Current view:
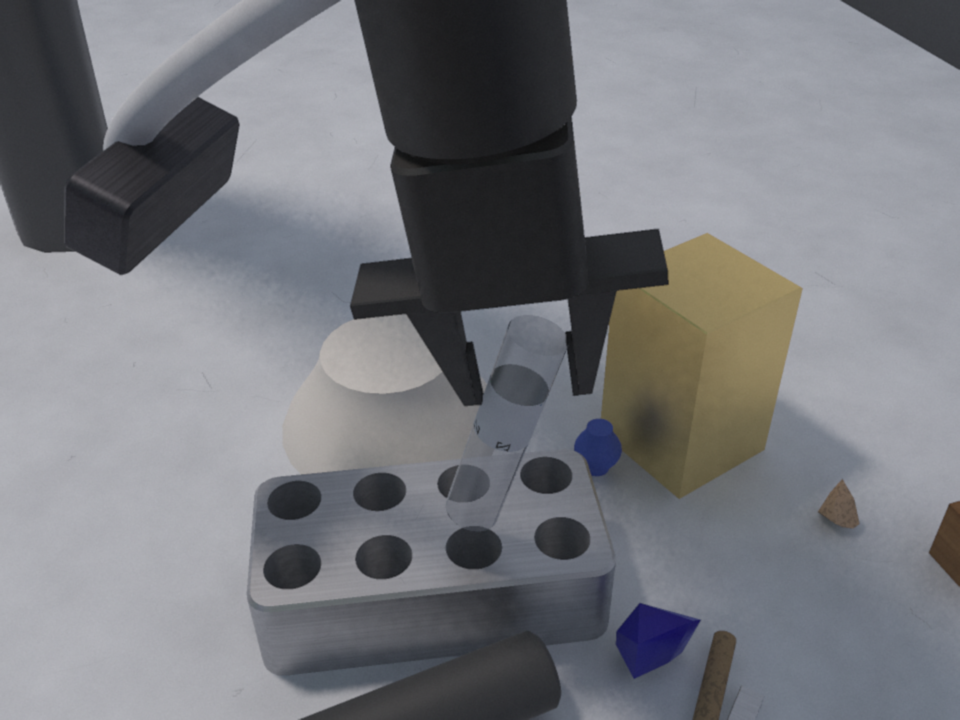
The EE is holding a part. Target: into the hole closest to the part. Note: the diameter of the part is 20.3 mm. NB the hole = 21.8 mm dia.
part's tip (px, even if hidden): (471, 511)
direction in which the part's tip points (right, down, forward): [-0.25, 0.75, 0.61]
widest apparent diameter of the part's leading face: 49 px
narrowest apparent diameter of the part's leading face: 36 px
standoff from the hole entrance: 18.9 mm
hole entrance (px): (473, 547)

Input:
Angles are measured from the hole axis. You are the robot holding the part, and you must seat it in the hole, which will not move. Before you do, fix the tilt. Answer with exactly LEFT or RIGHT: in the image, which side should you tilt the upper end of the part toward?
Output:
LEFT
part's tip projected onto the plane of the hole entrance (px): (472, 545)

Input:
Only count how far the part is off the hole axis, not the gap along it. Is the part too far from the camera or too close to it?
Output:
Too far from the camera, by 0.8 mm.

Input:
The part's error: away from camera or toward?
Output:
Away from the camera.
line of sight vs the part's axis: 44°
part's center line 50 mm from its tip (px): (507, 415)

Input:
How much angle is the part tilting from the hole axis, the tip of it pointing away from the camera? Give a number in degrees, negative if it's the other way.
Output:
+1
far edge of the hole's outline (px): (473, 525)
